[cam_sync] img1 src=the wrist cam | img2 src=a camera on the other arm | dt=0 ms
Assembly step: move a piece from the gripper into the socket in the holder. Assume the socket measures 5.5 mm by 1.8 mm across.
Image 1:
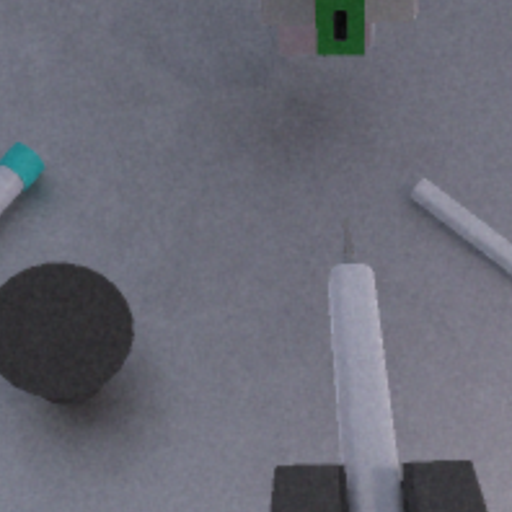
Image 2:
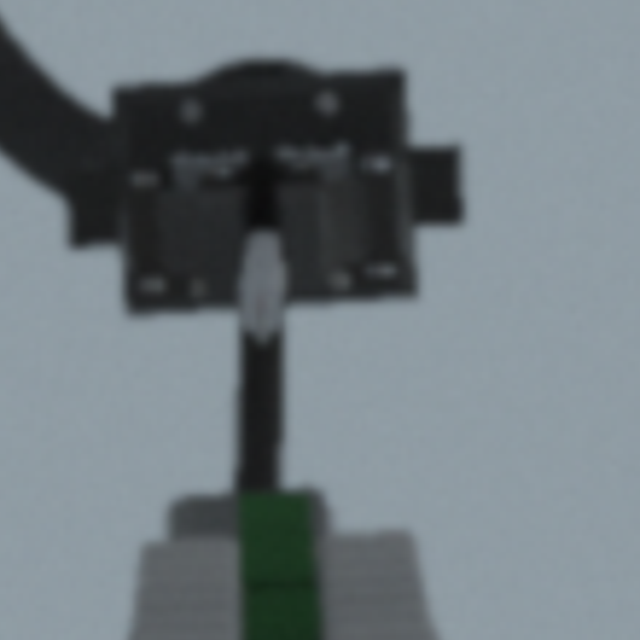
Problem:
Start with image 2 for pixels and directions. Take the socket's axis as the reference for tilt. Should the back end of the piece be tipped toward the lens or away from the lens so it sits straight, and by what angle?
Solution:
Toward the lens, 16°
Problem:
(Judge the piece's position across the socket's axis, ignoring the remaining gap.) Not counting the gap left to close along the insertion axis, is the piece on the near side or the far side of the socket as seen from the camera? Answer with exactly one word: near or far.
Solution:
near
